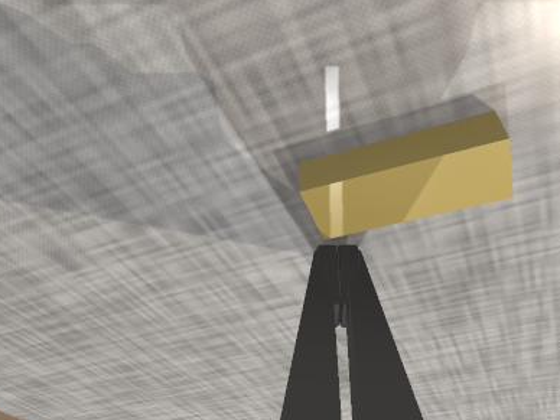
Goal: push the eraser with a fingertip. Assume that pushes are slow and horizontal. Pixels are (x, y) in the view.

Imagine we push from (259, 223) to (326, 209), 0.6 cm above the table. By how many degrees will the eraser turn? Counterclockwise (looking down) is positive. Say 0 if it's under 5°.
0
